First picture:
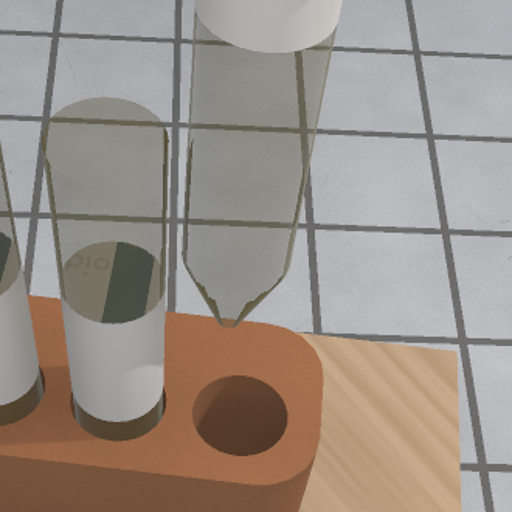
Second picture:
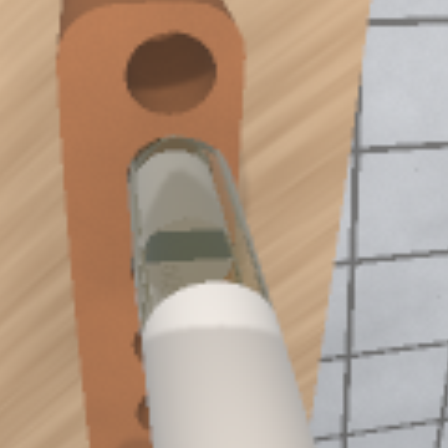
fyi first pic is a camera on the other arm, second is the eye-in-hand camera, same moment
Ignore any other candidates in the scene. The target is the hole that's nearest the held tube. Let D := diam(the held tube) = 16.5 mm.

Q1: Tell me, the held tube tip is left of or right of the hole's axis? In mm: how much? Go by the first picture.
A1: 4 mm left
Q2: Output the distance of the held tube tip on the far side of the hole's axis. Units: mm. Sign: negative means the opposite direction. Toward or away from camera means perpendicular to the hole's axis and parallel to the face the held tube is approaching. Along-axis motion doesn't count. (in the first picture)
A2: +2
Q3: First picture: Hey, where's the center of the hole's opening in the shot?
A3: [240, 414]
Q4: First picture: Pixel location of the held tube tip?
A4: [228, 318]
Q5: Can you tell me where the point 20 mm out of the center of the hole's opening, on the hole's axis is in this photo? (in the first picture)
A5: [250, 349]
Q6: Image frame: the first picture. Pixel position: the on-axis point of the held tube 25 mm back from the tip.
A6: [242, 203]
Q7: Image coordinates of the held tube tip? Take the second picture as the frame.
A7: [172, 145]
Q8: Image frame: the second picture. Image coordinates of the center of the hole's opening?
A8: [171, 74]
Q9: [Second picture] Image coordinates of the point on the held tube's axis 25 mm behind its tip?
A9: [186, 215]
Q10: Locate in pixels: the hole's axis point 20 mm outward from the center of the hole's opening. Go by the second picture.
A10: [181, 112]
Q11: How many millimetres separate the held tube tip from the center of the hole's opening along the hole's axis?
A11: 25 mm
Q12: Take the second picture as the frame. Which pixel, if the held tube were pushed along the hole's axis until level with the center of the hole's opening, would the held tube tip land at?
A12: [160, 94]
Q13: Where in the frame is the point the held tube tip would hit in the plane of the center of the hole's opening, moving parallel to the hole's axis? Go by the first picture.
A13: [218, 403]
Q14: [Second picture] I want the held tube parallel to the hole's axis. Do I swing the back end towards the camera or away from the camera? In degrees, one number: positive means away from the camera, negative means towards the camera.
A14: 0
